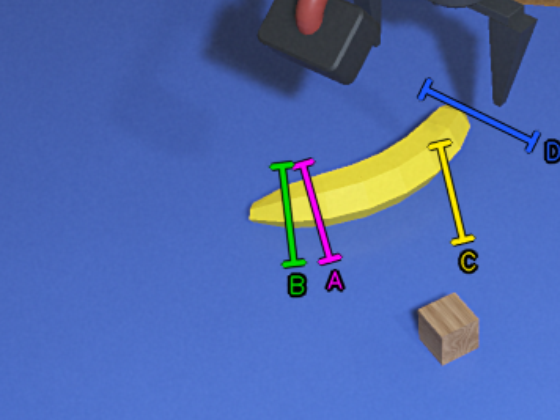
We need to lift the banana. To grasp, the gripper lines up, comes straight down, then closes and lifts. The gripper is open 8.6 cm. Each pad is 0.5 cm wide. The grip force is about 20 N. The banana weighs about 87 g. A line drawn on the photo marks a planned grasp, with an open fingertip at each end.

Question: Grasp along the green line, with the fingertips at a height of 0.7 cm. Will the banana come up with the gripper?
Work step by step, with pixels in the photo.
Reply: Open fingertips: [282, 165] and [294, 263]
Way in: clear.
The fingers overlap it by 1.6 cm from their tips.
Width at the pads: 2.6 cm
Once gripped, the pads press on it about 5° from head-on.
Weight: about 87 g
Center of mass: [382, 171], 6.3 cm horizontally from the middle of where it's gripped
The pads can hold that.
Answer: Yes
